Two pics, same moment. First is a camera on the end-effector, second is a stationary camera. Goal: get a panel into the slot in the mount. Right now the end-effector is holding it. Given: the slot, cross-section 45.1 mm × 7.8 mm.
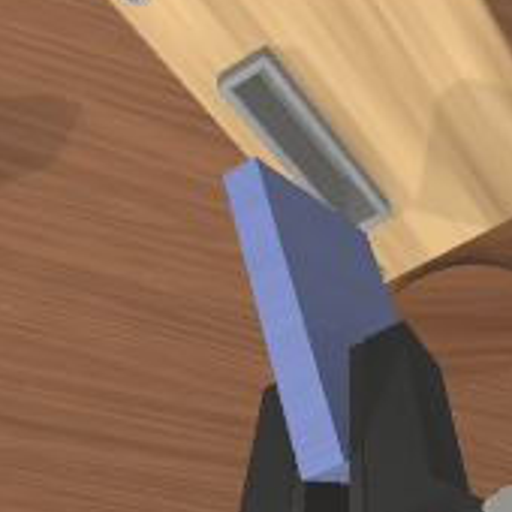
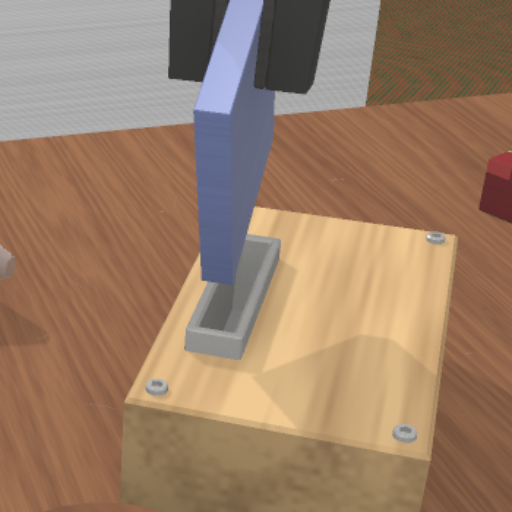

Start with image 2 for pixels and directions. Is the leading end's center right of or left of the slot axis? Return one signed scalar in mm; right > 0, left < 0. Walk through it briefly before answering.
Leading end at (238, 206), slot at (236, 280)
Gap along the axis ≈ 17.9 mm
Pushed straight in, it lands at (232, 276)
Its miss has a component of 4.6 px left
Scale that way ≈ 4.34 px/mm
Offset = 4.6 / 4.34 = 1.1 mm
Answer: -1.1
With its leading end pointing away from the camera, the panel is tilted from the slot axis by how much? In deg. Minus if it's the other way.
+25
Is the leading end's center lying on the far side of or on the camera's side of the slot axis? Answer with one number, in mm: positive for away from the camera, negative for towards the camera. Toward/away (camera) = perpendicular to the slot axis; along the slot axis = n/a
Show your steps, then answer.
Image 2: leading end at (238, 206), slot at (236, 280)
Image 1: leading end at (302, 206), slot at (309, 157)
Let g be the gap along the axis, d the offset away from image 2's camera, and s the offset to the right in image 2
s ≈ -1.1 mm
In image 2 it looks 16.6 mm out along the axis: 0.88 g + 0.48 d = 16.6
In image 1 it looks 9.5 mm out along the axis: 0.56 g - 0.63 d - 0.53 s = 9.5
Solving: g = 17.9 mm, d = 1.8 mm
Answer: +1.8
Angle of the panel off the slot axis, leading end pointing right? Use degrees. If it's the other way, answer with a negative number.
+4
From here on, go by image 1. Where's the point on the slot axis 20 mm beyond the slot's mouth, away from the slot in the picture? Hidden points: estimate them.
(313, 215)
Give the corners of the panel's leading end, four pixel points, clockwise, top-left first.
(222, 174), (254, 155), (366, 232), (339, 246)
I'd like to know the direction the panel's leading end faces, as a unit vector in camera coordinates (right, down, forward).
[-0.30, -0.79, 0.54]
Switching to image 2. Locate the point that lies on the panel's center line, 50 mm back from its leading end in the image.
(237, 37)
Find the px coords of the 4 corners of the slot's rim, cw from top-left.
(239, 236), (270, 241), (233, 331), (198, 325)
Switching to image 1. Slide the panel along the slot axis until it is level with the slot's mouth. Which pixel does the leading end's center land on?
(300, 155)
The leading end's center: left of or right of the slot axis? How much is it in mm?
left, 2.0 mm
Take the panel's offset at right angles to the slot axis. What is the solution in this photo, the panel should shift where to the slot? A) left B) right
B
